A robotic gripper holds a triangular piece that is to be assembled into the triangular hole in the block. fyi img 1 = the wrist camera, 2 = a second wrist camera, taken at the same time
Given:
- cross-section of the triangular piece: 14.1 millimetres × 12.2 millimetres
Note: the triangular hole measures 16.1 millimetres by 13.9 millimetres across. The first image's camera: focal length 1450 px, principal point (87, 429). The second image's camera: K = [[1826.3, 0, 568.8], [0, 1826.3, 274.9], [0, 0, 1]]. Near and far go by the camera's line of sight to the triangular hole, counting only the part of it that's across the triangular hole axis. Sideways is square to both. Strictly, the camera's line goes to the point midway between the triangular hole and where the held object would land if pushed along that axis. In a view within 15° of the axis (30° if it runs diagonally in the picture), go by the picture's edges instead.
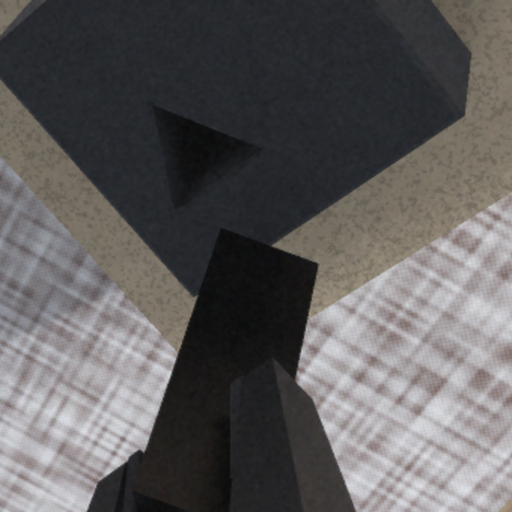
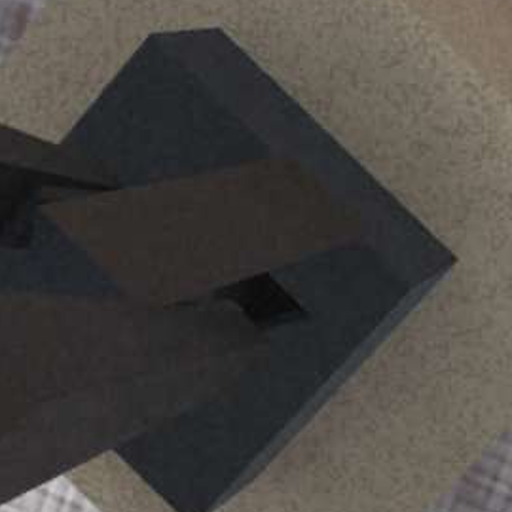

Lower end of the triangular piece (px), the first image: (259, 270)
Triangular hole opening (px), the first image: (195, 157)
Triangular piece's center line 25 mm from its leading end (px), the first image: (234, 362)
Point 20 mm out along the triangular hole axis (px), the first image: (165, 222)
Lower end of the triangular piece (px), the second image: (312, 218)
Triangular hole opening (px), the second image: (244, 299)
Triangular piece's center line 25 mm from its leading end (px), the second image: (230, 243)
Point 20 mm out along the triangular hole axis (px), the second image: (182, 329)
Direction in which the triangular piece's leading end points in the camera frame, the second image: [0.22, -0.14, 0.97]
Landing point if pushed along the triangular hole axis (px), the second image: (329, 211)
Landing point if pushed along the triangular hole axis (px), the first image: (267, 248)
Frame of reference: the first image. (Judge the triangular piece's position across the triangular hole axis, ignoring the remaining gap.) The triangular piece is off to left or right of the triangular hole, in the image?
Right
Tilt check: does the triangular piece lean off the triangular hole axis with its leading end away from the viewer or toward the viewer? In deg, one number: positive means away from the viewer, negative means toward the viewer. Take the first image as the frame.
2
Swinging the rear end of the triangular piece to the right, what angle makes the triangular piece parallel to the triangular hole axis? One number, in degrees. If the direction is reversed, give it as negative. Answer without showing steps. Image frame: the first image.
-1
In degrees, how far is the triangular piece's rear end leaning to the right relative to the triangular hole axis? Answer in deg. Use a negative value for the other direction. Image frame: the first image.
1
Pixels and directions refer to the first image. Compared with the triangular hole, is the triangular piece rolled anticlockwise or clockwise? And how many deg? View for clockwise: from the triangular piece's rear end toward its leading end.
1° anticlockwise
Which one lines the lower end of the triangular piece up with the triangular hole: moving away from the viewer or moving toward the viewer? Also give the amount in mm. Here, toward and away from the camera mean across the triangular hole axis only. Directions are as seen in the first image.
9.1 mm toward
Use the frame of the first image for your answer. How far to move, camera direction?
9.1 mm toward the camera.
